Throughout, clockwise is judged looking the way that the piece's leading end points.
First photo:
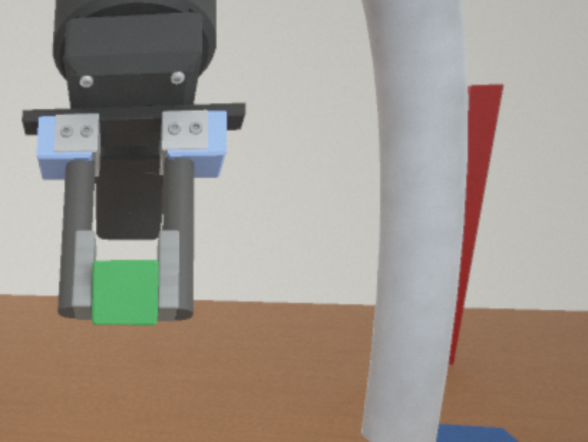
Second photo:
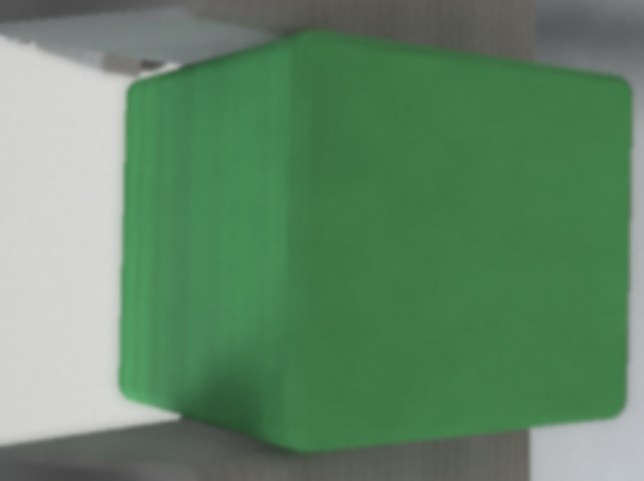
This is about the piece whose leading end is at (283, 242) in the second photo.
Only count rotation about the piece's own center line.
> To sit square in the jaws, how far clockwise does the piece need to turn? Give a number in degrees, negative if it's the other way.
-1
